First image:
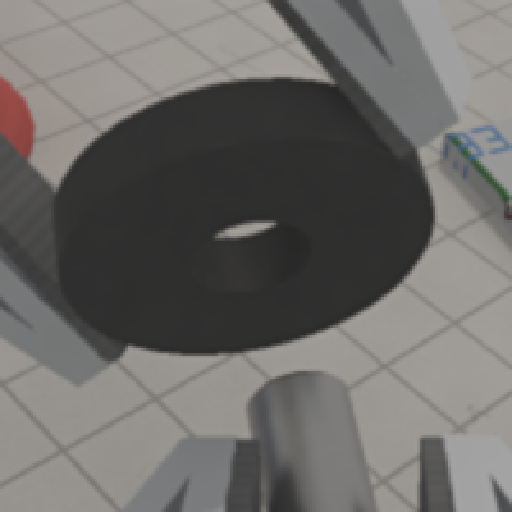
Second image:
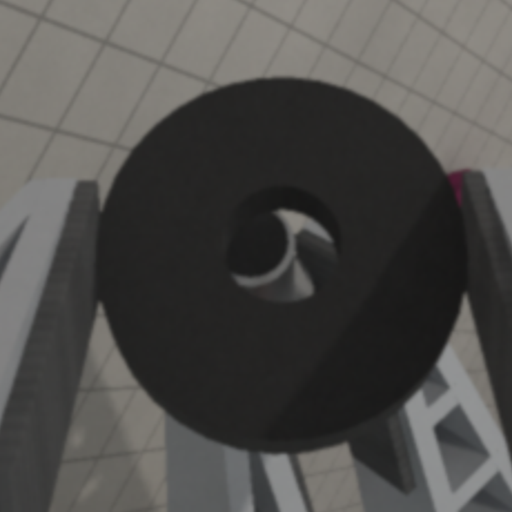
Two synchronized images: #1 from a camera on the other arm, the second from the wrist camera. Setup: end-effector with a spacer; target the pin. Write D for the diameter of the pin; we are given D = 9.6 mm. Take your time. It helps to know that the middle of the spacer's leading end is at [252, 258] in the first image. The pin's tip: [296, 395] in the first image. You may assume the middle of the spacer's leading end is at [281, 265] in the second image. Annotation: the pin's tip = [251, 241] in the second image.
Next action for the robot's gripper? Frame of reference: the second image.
Swing the spacer's back end 2.5° away from the camera, pivoting on its leading end. Move the spacer 3.0 mm left and 7.1 mm away from the camera. Then guide it straight on.
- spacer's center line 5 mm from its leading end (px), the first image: [242, 215]
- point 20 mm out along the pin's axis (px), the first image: [259, 226]
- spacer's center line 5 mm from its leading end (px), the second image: [282, 247]
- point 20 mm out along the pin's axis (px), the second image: [245, 161]
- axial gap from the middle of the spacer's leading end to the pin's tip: 10.8 mm
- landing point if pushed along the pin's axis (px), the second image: [282, 302]
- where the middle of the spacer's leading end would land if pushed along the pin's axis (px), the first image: [272, 356]
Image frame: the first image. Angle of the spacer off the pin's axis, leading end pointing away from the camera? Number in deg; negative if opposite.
2.6
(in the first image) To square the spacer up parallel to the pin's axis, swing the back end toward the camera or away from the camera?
away
